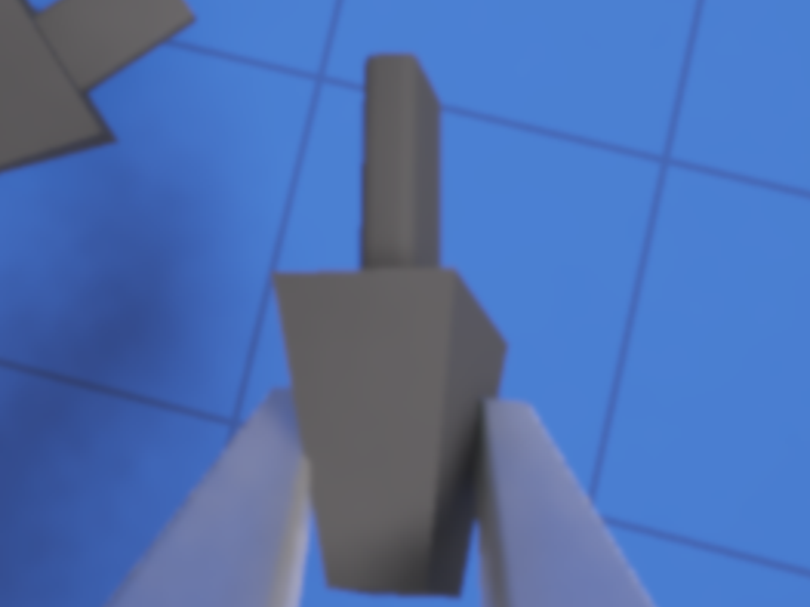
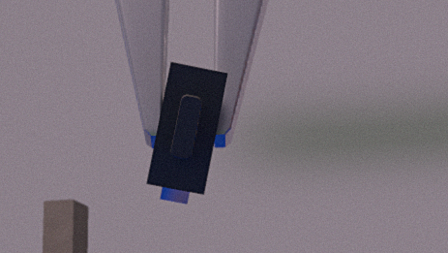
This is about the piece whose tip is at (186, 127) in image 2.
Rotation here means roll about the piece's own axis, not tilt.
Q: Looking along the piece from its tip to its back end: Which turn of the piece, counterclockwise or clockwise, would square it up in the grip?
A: counterclockwise
